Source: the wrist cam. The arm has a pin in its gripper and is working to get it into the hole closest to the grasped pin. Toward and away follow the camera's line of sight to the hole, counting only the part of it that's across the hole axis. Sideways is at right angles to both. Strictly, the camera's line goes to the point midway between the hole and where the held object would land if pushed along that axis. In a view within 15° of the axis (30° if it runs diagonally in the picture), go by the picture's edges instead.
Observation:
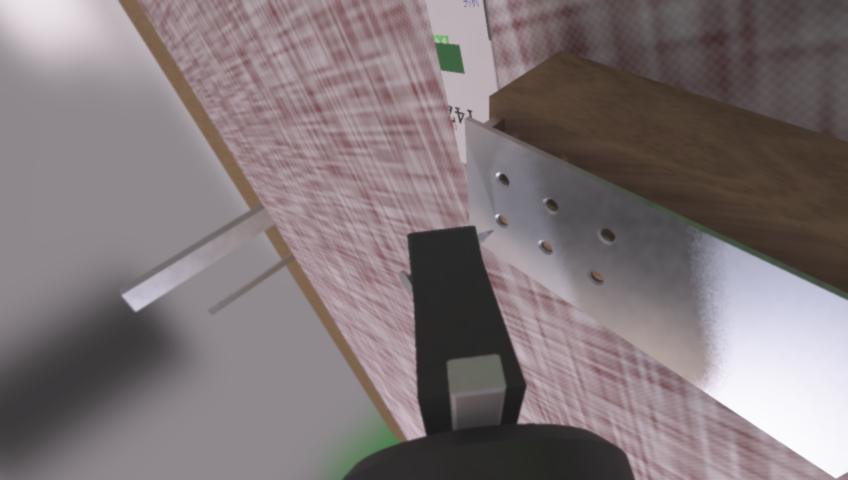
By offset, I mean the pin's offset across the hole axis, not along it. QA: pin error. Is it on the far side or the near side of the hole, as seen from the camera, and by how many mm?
Far side, 3.8 mm
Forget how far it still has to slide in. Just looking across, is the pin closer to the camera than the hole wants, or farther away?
farther away
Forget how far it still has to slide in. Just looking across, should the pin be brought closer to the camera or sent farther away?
closer
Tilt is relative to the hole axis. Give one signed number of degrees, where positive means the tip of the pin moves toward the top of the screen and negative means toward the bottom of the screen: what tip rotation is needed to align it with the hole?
7
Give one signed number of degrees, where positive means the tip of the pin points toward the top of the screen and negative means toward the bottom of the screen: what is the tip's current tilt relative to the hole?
-7
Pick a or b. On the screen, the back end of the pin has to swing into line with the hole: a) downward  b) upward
a
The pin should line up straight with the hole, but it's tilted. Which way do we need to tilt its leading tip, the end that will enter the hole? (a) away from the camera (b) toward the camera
a
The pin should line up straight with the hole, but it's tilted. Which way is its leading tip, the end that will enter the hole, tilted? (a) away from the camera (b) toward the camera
b
